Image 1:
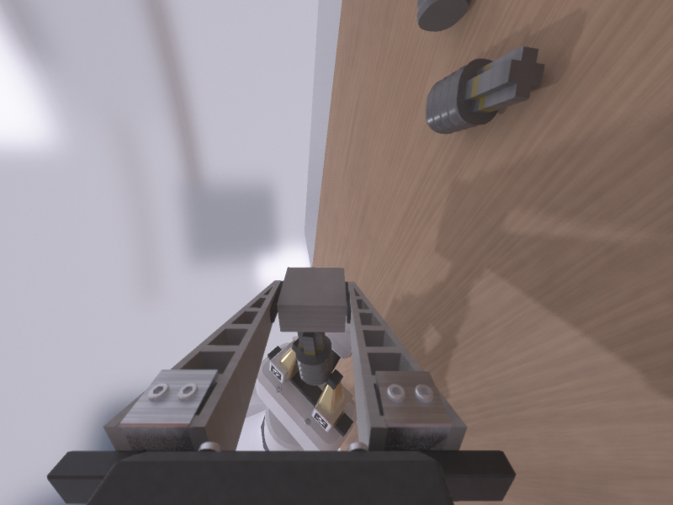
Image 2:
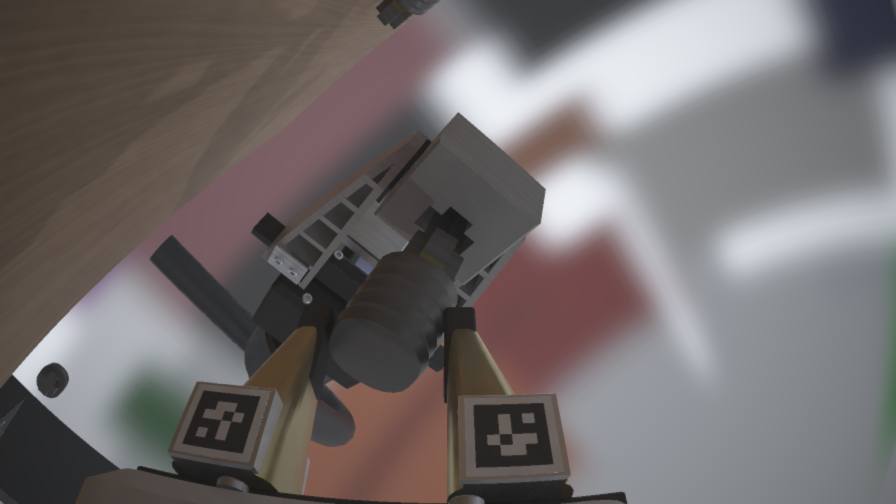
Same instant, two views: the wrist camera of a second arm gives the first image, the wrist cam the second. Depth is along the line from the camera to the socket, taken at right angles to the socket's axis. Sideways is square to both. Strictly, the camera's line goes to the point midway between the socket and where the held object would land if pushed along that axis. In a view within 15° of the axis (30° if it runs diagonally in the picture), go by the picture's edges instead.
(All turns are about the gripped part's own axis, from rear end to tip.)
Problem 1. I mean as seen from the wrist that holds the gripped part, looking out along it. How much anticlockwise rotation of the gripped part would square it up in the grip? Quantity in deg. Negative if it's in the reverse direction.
28

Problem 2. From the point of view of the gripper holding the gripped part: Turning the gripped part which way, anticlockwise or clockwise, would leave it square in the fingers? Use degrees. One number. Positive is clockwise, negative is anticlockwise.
-28

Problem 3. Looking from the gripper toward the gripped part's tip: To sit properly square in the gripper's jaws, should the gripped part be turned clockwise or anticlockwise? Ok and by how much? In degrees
Anticlockwise, 28°

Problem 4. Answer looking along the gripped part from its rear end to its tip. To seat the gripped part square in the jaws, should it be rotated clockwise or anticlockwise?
Anticlockwise
